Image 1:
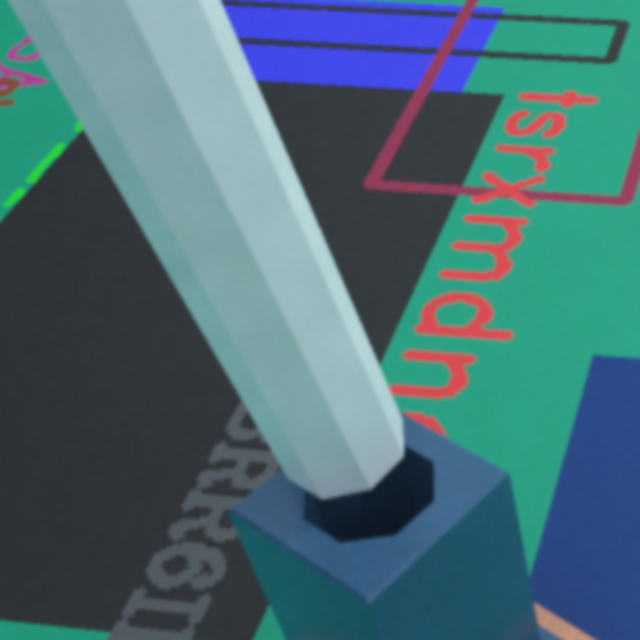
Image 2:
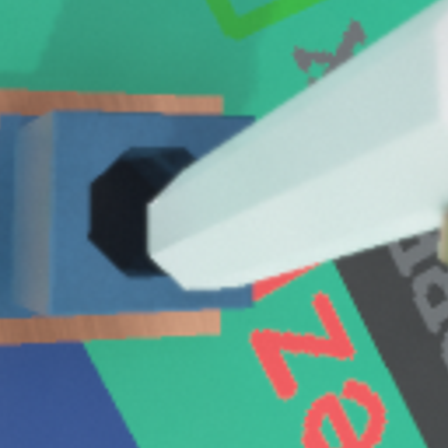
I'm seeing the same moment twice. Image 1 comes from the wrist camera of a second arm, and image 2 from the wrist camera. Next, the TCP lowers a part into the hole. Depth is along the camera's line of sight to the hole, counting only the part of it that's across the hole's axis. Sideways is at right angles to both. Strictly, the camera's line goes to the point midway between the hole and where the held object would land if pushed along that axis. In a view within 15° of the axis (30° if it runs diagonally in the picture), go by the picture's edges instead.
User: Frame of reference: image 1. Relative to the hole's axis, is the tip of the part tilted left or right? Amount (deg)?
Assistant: right, 6°

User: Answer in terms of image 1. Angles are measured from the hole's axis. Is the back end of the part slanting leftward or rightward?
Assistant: It slants leftward.

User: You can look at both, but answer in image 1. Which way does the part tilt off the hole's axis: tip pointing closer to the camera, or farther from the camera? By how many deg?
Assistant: farther, 3°

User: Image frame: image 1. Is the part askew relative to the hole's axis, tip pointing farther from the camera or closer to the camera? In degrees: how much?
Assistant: farther, 3°

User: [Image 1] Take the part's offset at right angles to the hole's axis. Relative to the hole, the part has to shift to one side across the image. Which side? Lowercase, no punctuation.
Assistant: right

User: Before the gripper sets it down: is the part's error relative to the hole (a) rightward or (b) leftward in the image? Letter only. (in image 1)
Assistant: b

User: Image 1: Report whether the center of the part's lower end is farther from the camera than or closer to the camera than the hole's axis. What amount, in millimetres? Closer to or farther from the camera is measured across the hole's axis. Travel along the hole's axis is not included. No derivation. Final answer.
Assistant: farther, 5.2 mm

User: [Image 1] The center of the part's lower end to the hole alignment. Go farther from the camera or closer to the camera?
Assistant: closer

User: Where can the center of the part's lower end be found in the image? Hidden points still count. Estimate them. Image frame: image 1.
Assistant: [348, 453]

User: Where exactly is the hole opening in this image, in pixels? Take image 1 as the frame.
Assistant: [369, 489]

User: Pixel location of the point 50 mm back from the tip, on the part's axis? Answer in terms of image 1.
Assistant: [140, 42]

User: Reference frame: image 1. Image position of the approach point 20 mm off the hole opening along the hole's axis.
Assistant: [324, 346]

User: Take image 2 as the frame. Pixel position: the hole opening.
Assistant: [156, 211]

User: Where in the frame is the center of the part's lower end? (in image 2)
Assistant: [206, 230]

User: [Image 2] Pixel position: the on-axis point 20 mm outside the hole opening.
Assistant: [204, 209]

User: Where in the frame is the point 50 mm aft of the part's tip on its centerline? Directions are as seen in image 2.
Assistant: [384, 147]

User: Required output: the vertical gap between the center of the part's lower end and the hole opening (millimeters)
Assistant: 0.8 mm

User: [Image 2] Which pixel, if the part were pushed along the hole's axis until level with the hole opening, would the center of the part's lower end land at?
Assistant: [205, 230]

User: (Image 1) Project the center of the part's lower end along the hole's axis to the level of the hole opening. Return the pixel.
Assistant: [350, 458]

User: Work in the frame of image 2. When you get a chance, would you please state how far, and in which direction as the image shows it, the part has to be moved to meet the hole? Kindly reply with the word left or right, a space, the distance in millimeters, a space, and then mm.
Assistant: left 5.0 mm

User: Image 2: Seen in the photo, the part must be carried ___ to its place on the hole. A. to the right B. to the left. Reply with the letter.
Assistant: B
